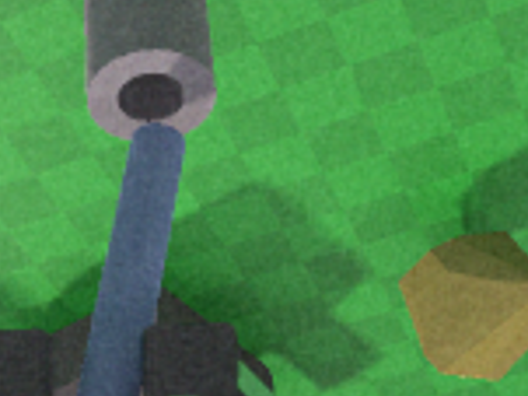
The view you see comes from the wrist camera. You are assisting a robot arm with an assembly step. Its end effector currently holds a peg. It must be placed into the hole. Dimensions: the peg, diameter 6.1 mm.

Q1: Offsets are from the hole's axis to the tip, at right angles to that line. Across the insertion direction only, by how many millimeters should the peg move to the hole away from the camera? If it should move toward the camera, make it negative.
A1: -4 mm
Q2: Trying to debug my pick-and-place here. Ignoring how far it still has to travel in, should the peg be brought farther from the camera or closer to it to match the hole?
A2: Closer
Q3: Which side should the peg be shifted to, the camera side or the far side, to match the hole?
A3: The camera side, 4 mm.
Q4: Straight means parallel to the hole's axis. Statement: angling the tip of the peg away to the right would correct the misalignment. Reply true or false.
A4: false
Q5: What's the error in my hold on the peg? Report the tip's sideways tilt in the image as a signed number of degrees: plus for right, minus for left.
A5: 11°
